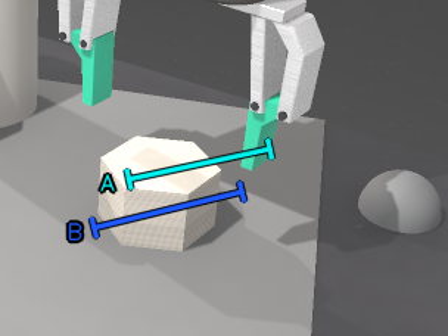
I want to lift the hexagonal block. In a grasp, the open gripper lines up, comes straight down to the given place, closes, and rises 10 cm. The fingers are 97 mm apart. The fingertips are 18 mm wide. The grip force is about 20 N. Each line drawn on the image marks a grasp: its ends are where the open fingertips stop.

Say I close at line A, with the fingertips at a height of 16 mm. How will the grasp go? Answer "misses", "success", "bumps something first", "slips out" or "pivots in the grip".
bumps something first
